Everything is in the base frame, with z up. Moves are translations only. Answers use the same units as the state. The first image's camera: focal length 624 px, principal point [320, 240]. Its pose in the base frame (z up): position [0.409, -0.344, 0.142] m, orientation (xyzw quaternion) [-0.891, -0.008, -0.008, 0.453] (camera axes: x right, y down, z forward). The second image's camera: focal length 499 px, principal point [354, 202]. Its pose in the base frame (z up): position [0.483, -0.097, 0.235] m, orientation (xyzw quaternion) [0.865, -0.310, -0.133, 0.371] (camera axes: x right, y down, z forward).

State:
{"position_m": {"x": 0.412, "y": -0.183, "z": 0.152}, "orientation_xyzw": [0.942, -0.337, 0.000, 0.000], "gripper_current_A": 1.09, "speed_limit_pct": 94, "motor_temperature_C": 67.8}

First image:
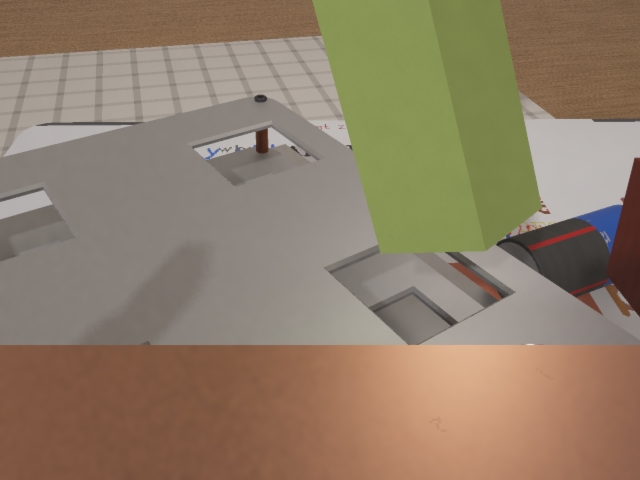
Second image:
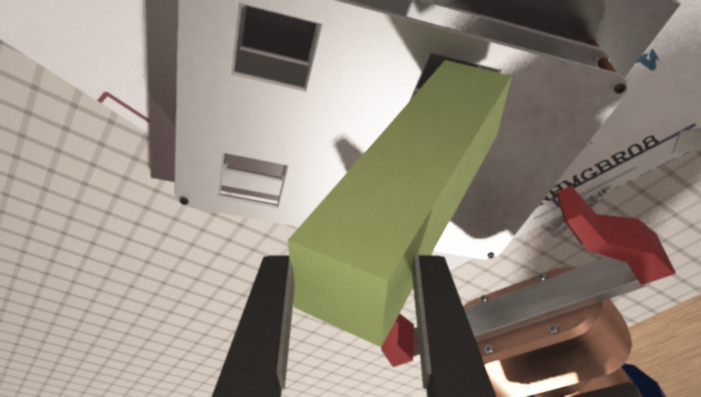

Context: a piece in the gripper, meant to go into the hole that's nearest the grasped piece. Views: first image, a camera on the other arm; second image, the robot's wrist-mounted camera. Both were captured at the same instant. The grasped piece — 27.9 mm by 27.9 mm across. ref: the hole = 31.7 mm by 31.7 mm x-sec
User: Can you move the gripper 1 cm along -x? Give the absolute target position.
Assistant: {"x": 0.402, "y": -0.183, "z": 0.152}
